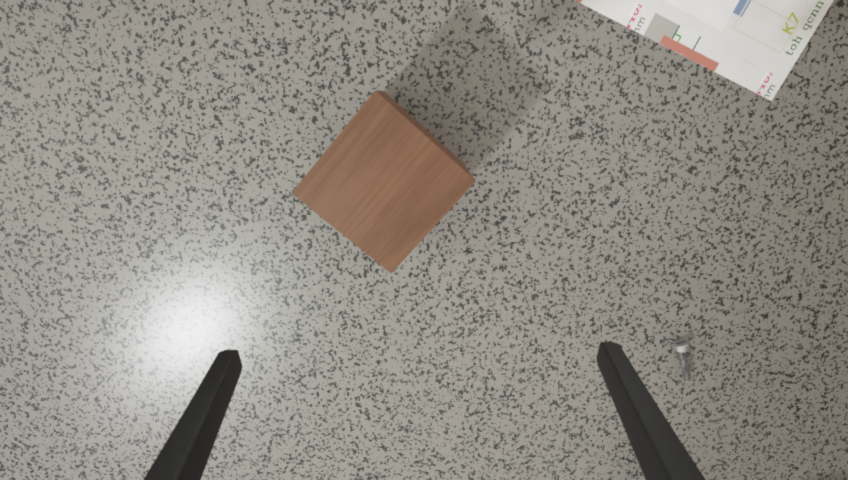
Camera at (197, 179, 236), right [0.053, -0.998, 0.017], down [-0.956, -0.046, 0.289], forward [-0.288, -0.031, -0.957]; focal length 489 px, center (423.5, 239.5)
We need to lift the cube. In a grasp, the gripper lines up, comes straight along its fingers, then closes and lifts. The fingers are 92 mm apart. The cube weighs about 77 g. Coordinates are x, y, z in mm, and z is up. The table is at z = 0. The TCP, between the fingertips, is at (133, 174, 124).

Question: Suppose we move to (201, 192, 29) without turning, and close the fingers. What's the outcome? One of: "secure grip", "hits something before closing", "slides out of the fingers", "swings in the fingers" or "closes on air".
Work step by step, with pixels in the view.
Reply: Open fingertips: (268, 83) and (496, 80)
Their height above the table: 29 mm
Way in: clear.
The fingers overlap it by 23 mm from their tips.
They meet a corner or a slope.
That's too steep for friction to hold.
Answer: slides out of the fingers

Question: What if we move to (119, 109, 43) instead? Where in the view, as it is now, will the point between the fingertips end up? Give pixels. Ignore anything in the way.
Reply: (568, 292)

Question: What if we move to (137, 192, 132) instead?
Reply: (345, 355)

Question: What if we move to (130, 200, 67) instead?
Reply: (350, 278)

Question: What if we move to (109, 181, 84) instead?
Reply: (395, 356)

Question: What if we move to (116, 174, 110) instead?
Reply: (416, 380)

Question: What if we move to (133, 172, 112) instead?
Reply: (429, 332)

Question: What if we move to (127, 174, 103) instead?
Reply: (418, 336)

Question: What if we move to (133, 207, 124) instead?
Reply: (294, 349)
